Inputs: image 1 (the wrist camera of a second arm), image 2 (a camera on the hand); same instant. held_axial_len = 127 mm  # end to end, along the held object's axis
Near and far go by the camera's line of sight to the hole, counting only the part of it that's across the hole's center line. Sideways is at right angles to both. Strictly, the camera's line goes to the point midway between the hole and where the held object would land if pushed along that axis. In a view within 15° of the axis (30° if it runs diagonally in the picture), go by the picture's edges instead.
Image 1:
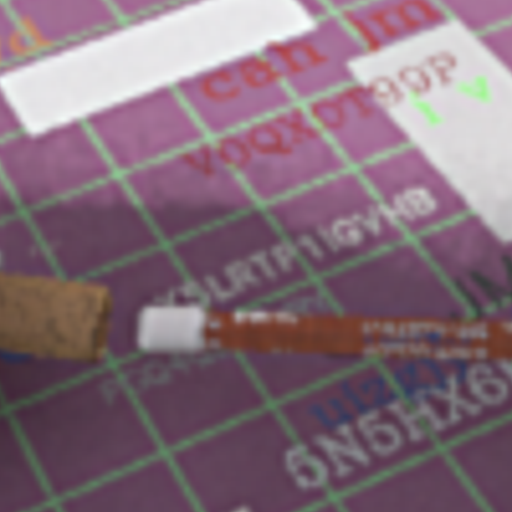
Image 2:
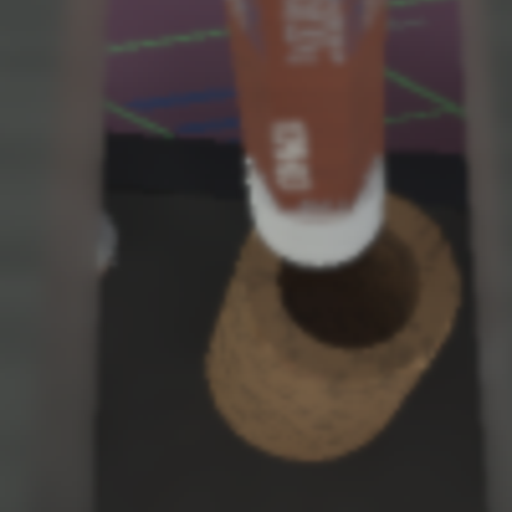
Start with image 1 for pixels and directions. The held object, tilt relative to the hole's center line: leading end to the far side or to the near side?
near side
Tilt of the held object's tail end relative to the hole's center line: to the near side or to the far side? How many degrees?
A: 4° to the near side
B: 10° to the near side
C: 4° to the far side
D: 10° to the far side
C
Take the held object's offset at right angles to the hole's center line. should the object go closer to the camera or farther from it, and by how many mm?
closer to the camera, 4.6 mm
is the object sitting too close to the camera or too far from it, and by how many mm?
too far from the camera, 4.6 mm
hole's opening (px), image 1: [103, 324]
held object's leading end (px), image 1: [141, 328]
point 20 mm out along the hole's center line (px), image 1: [201, 338]
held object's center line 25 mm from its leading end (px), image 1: [266, 332]
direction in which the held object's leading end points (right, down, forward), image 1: [-0.99, -0.03, 0.12]
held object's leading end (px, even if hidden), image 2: [317, 208]
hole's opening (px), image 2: [349, 282]
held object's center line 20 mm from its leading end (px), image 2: [312, 125]
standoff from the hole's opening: 7.1 mm
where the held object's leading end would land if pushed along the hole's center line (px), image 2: [307, 234]
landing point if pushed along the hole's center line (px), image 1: [107, 323]
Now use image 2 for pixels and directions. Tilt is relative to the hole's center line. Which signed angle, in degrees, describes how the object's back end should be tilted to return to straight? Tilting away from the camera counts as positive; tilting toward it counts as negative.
+3°
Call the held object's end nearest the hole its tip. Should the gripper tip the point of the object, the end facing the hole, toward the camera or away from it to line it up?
Toward the camera
